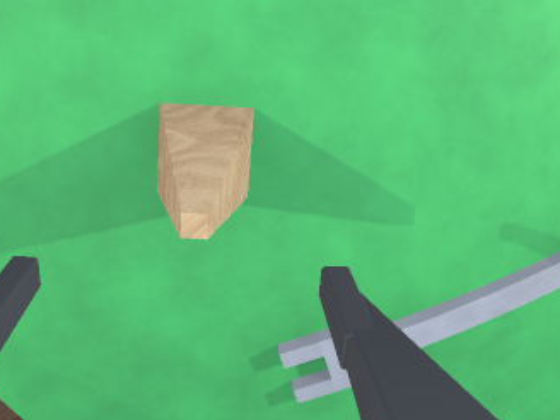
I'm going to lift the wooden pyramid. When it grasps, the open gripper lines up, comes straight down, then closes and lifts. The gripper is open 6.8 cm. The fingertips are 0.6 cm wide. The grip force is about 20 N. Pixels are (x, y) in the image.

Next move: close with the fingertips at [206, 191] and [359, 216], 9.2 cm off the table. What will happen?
A finger hits the wooden pyramid on the way in.
